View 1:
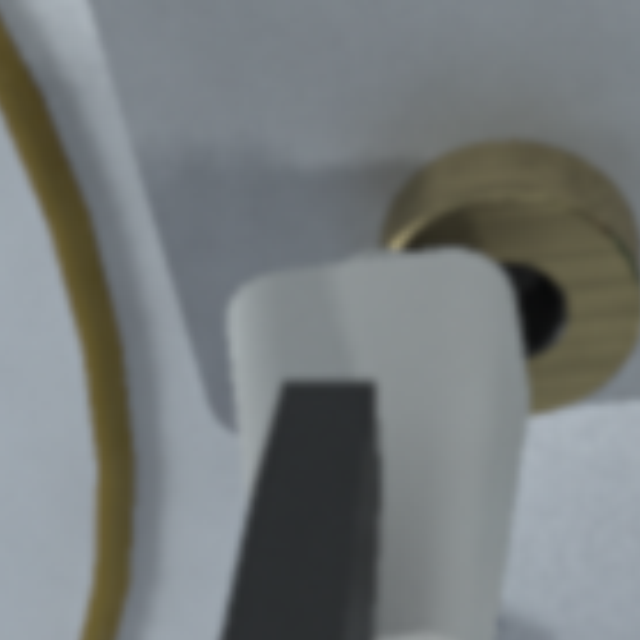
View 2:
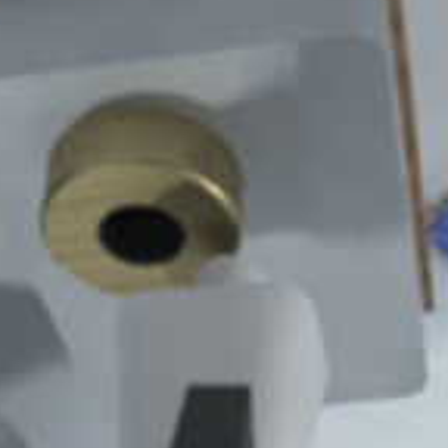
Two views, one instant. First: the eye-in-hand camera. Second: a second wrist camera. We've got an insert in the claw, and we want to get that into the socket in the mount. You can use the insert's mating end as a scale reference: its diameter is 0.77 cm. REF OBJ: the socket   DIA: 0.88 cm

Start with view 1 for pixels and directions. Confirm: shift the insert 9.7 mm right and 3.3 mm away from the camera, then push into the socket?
Not yet. Swing the insert's back end 3° left, pivoting on its tip. Then make that move, and push it straight in.
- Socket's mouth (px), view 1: (508, 313)
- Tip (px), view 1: (383, 288)
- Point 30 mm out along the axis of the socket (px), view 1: (502, 572)
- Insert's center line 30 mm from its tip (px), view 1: (378, 560)
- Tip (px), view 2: (232, 278)
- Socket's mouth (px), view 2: (141, 236)
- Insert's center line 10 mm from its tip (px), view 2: (224, 350)
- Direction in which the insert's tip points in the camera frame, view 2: [0.03, -0.83, 0.56]
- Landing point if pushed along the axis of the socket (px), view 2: (232, 260)
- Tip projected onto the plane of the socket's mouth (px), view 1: (385, 268)

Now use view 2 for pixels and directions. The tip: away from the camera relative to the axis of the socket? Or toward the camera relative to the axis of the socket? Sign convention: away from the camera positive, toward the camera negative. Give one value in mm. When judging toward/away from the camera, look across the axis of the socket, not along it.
2.6

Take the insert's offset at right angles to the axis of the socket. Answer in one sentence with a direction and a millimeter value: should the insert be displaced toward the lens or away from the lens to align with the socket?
It should be displaced 2.6 mm toward the lens.
